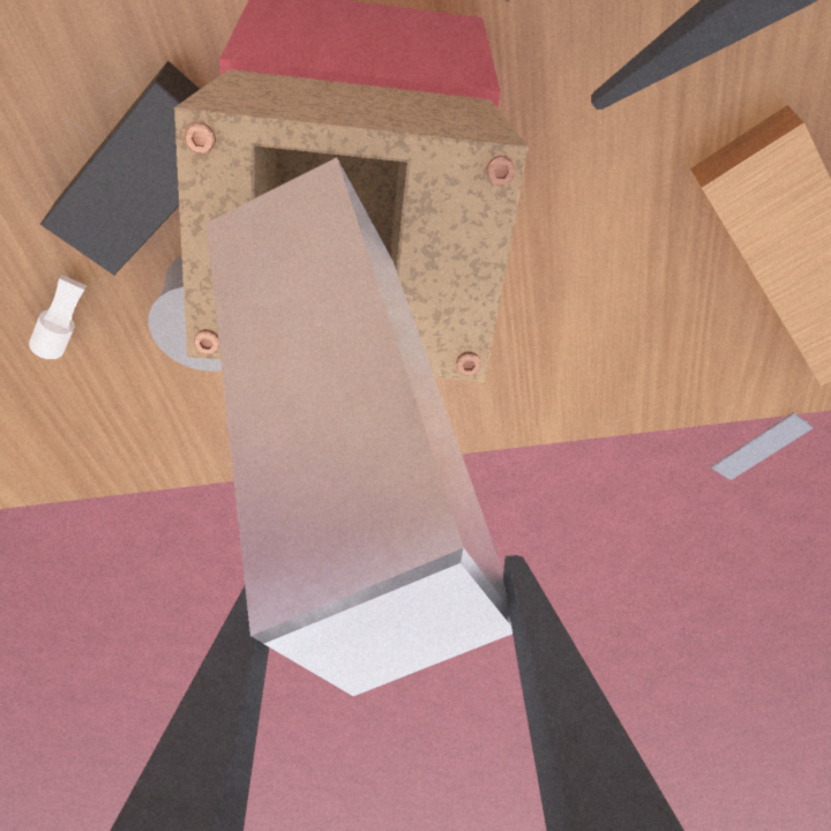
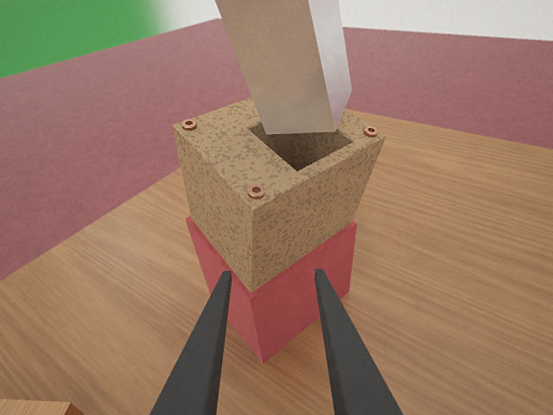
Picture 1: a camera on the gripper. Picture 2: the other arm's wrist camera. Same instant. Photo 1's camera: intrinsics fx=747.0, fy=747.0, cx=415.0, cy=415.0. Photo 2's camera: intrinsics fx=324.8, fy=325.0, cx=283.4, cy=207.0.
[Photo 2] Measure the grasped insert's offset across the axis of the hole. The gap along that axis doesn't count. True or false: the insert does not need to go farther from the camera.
True
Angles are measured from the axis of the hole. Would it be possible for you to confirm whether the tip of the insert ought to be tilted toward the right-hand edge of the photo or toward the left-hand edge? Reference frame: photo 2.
It ought to be tilted toward the left-hand edge.
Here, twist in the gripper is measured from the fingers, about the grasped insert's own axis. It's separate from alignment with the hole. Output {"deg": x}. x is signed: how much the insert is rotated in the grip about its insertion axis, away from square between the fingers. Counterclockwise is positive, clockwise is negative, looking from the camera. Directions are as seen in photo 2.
{"deg": 22}
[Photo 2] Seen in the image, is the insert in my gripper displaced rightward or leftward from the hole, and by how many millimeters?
Rightward, 3 mm
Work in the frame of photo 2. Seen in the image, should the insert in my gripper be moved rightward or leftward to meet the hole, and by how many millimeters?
Leftward, 3 mm
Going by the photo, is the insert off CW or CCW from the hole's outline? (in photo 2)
It's off 30° CCW.
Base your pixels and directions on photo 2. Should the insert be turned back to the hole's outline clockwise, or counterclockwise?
clockwise
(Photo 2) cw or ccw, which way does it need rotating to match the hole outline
cw
